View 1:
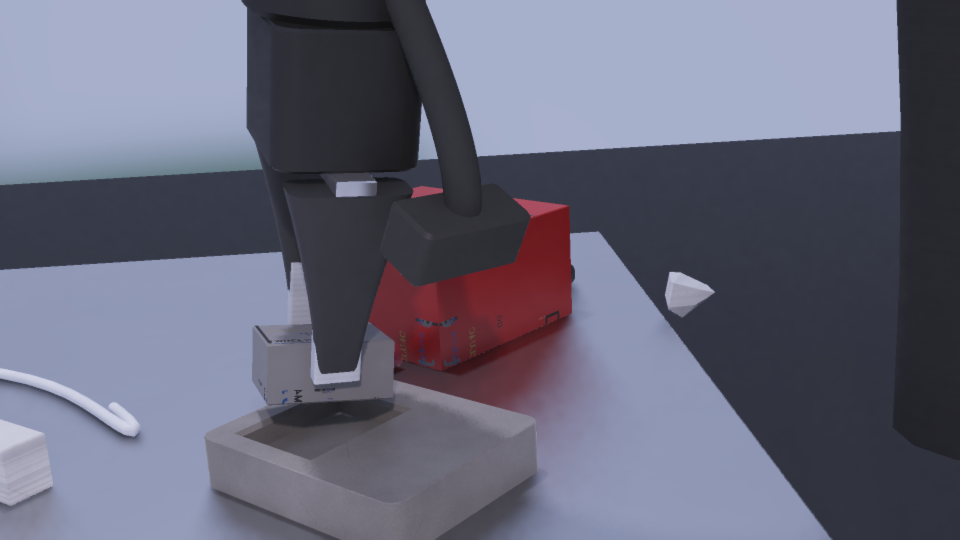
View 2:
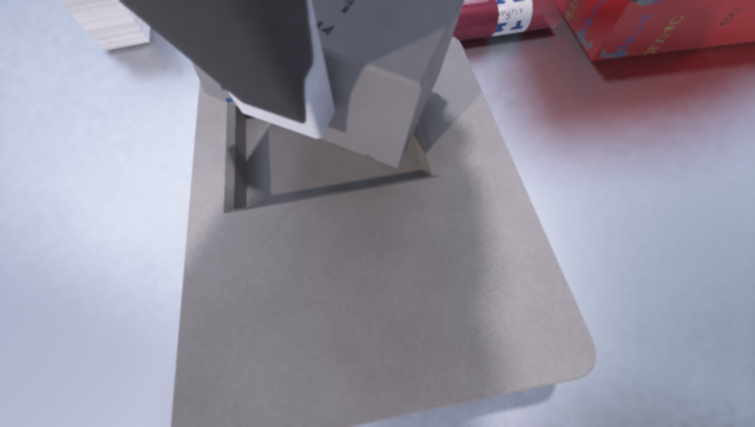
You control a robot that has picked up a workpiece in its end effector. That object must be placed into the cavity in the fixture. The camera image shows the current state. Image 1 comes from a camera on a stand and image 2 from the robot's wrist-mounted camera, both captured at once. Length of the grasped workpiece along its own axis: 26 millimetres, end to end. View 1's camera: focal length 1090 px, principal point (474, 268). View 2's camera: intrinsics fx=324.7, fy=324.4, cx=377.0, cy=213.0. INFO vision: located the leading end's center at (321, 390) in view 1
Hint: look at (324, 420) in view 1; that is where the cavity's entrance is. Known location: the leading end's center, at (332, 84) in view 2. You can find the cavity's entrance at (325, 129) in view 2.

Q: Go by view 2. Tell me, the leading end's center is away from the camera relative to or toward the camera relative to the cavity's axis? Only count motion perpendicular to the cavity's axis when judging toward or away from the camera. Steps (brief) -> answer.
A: View 2: leading end at (332, 84), cavity at (325, 129)
View 1: leading end at (321, 390), cavity at (324, 420)
Let g be the gap along the axis, d the offset away from view 2's camera, and s the offset to the right in view 2
s ≈ 5.0 mm
In view 2 it looks 11.3 mm out along the axis: 0.67 g + 0.75 d - 0.03 s = 11.3
In view 1 it looks 13.2 mm out along the axis: 0.92 g + 0.28 d + 0.28 s = 13.2
Solving: g = 11.2 mm, d = 5.2 mm
Answer: away
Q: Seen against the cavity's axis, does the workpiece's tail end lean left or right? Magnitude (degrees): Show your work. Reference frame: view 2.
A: Leading end at (332, 84)
20 mm back along its center line: (332, 13)
If it were straight, that would be at (318, 15)
The difference has a component of 13.8 px right
At about 4.37 px/mm, that's 13.8 / 4.37 = 3.2 mm
Its tail end leans asin(3.2 / 20) = 9° that way, so its leading end points left
Answer: right, 9 deg
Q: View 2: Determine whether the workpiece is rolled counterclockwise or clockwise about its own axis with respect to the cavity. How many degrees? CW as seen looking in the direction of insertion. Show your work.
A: Across its leading end, its midline runs from (250, 53) to (417, 116)
Matched to the cavity, that would run from (235, 87) to (419, 82)
So it's rolled about 31° clockwise
Answer: clockwise, 31 deg
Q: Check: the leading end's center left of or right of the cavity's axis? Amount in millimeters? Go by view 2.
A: right, 5.0 mm
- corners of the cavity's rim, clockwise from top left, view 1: (240, 432), (336, 389), (405, 409), (310, 457)
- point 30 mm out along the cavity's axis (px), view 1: (318, 355)
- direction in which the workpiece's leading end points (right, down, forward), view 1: [-0.04, 0.99, 0.14]
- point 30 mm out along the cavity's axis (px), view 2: (301, 38)
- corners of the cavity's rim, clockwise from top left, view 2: (233, 92), (400, 66), (432, 171), (231, 206)
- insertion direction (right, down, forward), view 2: [0.03, 0.44, 0.90]
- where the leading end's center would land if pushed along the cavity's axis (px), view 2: (337, 112)
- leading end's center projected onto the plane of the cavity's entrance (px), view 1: (323, 414)
